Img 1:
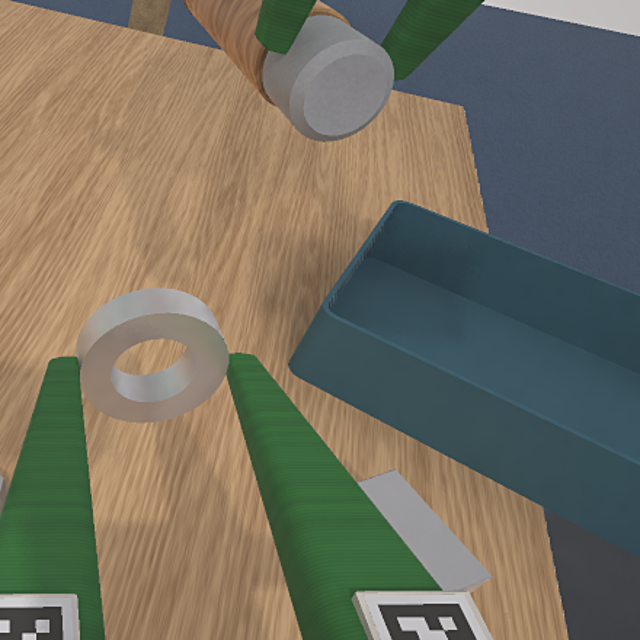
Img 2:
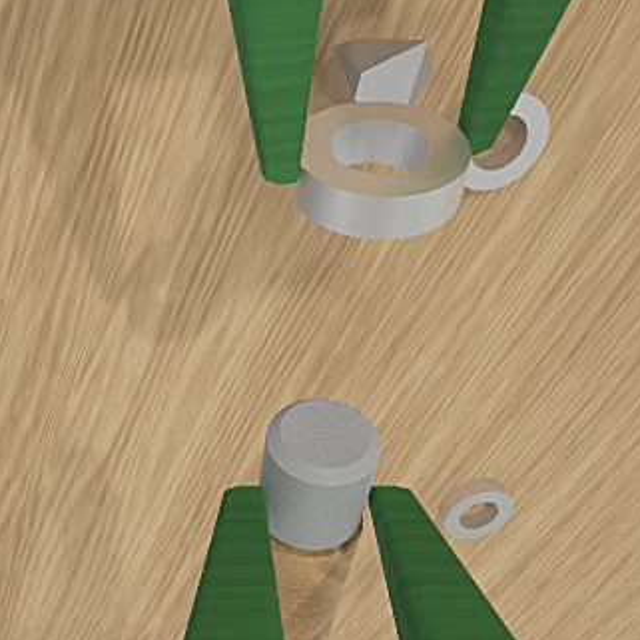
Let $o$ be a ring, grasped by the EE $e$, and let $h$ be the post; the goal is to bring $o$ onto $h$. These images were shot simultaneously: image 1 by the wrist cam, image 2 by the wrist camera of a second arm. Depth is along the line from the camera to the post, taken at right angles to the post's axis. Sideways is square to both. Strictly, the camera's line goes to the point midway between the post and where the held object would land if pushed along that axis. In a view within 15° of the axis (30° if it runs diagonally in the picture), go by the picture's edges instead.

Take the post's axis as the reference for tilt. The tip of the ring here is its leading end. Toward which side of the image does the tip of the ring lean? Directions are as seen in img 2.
Right
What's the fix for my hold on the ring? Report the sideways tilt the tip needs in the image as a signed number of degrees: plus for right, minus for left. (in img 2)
-2°
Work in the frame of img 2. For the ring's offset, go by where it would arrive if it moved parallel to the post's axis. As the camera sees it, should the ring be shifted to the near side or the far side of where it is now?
the near side
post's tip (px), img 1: [344, 96]
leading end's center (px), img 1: [146, 345]
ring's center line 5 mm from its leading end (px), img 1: [150, 359]
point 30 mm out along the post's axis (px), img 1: [419, 162]
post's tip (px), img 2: [325, 432]
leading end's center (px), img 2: [373, 189]
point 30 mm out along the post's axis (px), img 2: [358, 286]
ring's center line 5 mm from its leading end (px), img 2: [377, 167]
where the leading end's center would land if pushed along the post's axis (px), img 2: [370, 201]
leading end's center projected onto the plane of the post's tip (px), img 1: [144, 338]
